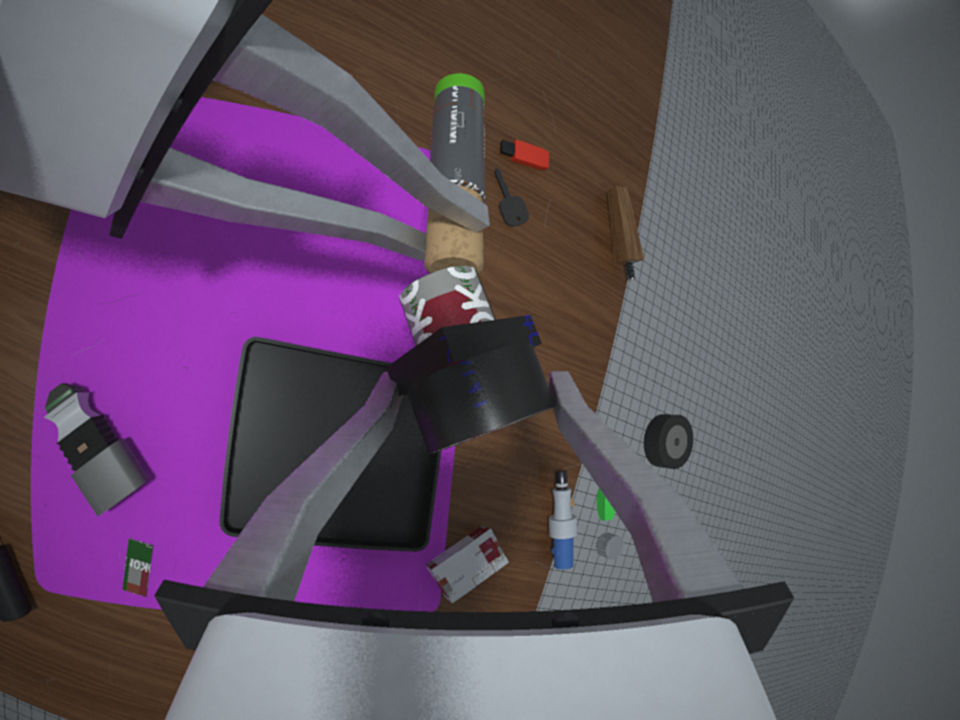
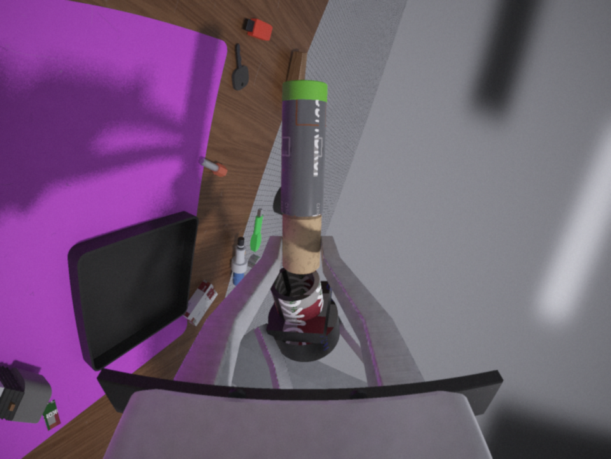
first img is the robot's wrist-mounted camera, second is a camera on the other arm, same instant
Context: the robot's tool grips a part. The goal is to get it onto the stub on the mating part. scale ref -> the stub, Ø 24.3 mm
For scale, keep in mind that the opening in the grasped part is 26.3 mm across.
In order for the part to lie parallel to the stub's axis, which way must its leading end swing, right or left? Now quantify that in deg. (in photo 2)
Right, 9.3°

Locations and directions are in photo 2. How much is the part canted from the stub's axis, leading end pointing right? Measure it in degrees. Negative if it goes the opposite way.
-9.3

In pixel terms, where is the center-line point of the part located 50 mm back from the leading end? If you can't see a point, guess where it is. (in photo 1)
[482, 402]

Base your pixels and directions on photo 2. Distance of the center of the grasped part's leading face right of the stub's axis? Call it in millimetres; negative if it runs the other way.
-4

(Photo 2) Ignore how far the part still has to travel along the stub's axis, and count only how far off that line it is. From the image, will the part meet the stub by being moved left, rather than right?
No

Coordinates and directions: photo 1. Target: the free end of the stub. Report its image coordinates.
[453, 270]

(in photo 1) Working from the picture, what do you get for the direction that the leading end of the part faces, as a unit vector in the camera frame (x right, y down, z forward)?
[-0.35, -0.92, 0.16]

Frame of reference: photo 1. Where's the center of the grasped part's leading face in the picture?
[438, 285]

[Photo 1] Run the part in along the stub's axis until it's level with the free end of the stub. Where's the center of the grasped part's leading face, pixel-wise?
[438, 269]

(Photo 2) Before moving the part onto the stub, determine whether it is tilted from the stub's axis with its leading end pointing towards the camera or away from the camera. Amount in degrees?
Towards, 21.2°

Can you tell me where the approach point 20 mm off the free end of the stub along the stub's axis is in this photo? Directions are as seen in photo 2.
[300, 294]

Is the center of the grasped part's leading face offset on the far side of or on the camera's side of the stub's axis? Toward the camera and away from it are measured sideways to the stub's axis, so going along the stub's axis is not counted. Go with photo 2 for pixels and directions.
Camera's side

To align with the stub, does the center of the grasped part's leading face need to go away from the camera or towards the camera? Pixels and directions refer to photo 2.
Away

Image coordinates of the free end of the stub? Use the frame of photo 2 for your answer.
[300, 267]

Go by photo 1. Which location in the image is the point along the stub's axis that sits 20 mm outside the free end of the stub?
[452, 314]

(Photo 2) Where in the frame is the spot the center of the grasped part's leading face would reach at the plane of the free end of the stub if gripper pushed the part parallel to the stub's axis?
[294, 270]

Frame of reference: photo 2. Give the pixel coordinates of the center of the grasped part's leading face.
[294, 281]
